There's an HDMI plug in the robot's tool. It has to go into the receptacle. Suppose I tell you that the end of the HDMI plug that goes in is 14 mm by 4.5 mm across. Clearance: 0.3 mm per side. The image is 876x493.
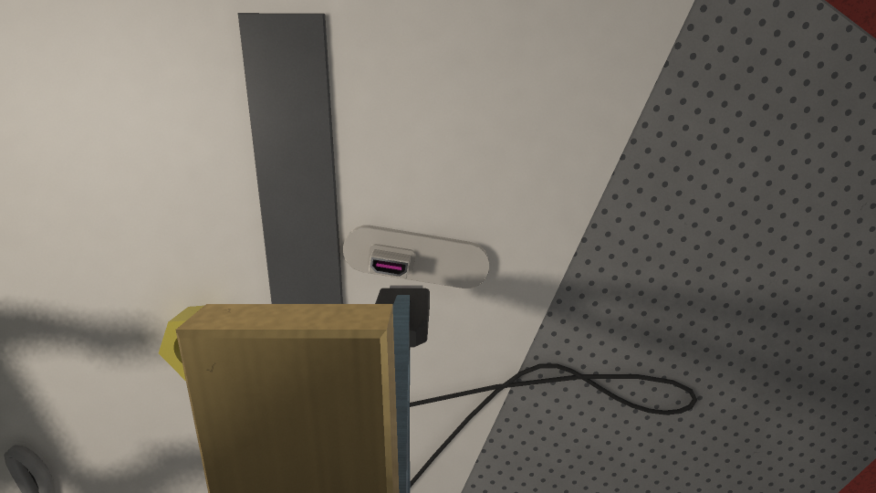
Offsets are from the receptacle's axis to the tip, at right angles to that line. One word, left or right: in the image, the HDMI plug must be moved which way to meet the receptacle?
left
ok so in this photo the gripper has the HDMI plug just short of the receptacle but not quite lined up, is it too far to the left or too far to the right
too far to the right
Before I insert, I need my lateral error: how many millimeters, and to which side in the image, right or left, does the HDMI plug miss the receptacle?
10.2 mm, right
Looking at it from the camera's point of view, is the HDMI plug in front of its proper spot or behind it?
behind
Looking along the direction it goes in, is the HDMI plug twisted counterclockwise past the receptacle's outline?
Yes.
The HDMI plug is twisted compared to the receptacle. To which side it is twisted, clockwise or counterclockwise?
Counterclockwise
